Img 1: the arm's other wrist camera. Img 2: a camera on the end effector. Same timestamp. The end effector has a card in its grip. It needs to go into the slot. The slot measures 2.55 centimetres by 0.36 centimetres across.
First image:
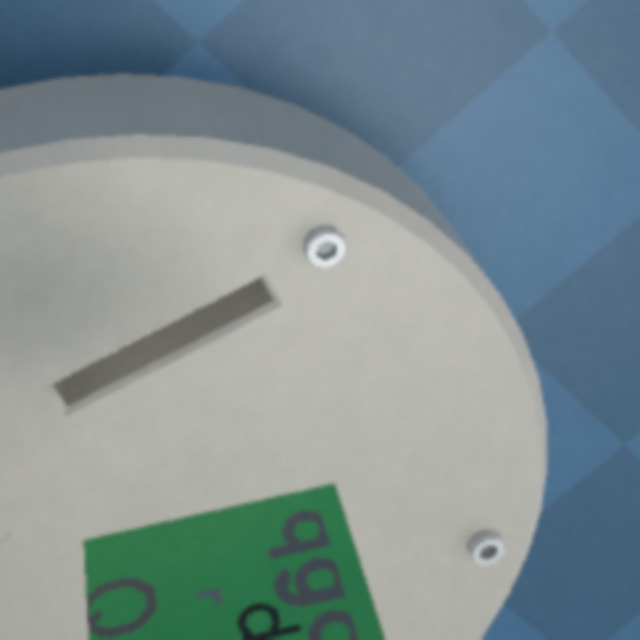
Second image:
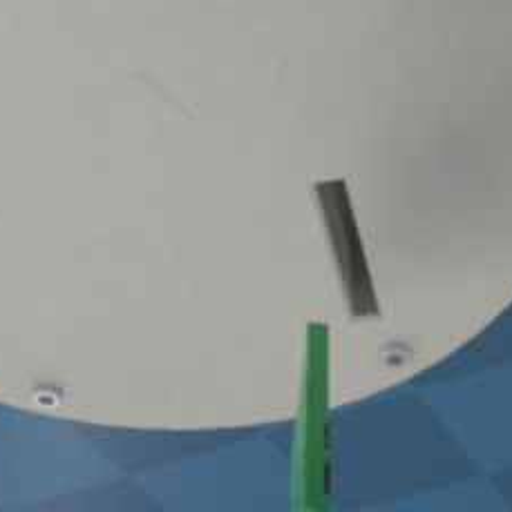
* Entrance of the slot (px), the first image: (163, 346)
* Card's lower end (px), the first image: (211, 517)
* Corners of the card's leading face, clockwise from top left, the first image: (83, 538), (334, 481), (337, 497), (87, 553)
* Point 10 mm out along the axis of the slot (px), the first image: (177, 410)
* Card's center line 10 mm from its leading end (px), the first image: (228, 613)
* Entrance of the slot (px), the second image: (349, 255)
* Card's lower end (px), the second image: (308, 393)
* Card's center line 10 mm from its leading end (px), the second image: (307, 483)
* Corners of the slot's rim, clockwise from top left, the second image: (314, 186), (344, 182), (380, 317), (354, 320)
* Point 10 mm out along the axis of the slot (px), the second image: (354, 323)
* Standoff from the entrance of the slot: 18.6 mm
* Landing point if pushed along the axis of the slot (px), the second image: (305, 257)
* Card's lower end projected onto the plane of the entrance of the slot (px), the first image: (180, 384)

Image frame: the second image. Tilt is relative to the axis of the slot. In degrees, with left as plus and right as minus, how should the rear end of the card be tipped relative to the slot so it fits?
-1.9°

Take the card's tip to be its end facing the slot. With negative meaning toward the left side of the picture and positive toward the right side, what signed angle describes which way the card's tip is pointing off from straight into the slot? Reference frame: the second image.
+1.9°

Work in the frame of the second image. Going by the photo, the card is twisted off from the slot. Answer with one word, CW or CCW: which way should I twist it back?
CCW

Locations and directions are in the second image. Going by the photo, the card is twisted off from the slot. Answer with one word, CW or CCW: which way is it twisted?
CW

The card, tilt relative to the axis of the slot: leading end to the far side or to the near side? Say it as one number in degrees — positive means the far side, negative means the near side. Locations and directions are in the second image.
2.2

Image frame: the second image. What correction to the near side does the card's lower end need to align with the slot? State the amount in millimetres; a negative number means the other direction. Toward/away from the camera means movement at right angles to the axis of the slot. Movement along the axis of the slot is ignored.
0.2
